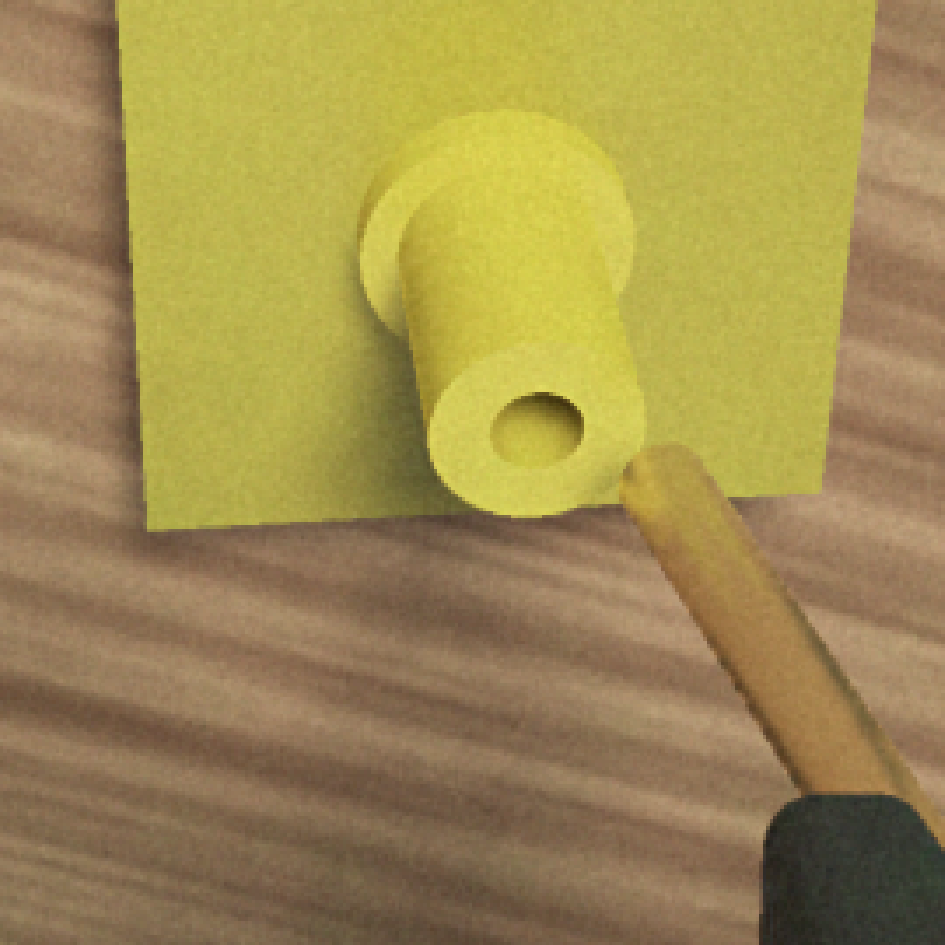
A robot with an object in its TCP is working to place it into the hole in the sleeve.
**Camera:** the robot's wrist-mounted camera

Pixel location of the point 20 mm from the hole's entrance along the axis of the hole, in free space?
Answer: (596, 694)

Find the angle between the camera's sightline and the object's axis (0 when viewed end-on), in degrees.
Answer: 35.0°

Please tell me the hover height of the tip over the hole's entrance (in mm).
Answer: 5 mm

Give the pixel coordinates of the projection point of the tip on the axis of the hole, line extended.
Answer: (550, 490)

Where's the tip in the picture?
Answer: (661, 482)

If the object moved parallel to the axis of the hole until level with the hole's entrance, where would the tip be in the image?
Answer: (645, 422)

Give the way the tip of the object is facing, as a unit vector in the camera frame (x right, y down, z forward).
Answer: [-0.17, -0.49, 0.85]

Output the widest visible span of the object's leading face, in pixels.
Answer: 91 px

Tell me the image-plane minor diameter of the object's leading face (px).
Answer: 74 px

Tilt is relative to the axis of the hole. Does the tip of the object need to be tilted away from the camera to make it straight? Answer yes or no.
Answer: no

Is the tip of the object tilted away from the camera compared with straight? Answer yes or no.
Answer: yes

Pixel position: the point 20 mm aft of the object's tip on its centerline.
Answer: (805, 704)

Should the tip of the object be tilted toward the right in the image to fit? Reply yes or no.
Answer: yes

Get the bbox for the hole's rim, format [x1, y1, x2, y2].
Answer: [490, 392, 585, 468]

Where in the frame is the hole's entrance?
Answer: (537, 430)
